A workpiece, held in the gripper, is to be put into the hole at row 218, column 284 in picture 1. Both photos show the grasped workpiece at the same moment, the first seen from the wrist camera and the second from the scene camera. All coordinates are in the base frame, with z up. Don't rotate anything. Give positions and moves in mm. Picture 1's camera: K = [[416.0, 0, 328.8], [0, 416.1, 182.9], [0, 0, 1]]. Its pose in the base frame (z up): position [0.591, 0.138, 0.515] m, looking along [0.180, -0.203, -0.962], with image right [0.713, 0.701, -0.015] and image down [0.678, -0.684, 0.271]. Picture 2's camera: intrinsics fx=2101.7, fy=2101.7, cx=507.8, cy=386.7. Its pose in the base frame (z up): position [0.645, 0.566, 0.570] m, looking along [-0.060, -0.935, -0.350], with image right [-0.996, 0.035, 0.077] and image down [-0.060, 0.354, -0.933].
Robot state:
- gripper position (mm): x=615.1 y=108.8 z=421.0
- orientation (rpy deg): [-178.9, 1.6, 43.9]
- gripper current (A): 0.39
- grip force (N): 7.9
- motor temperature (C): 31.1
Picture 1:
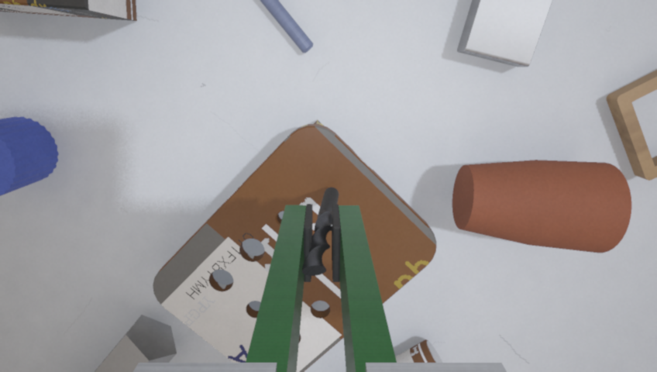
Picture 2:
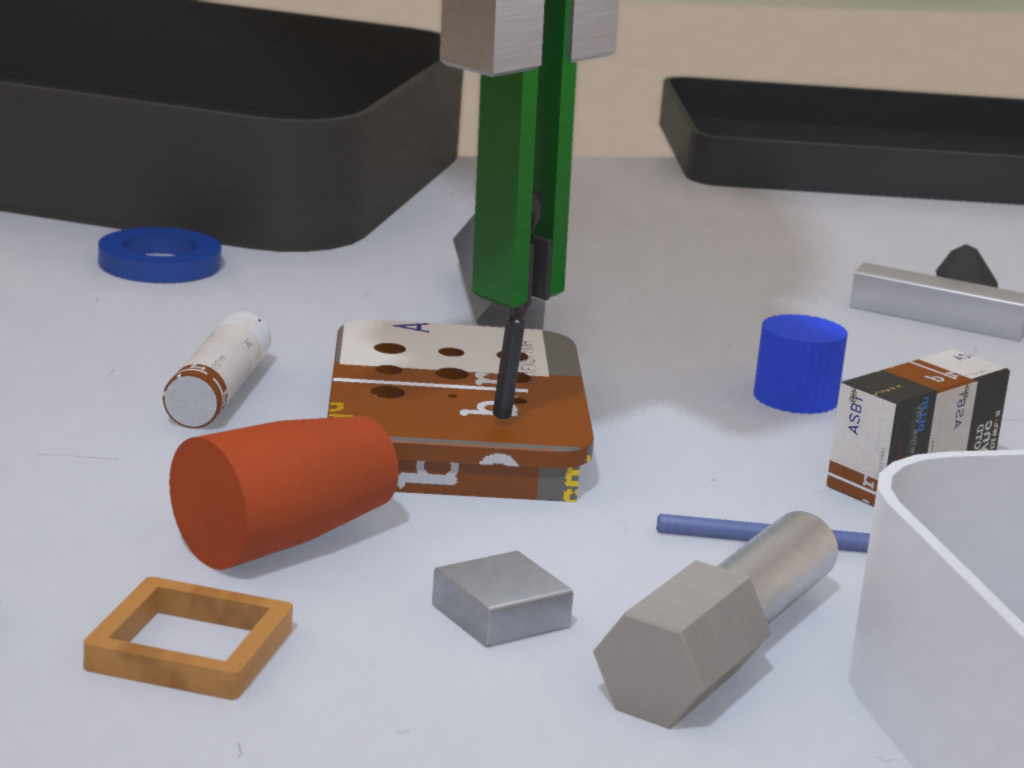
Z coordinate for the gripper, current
421.0
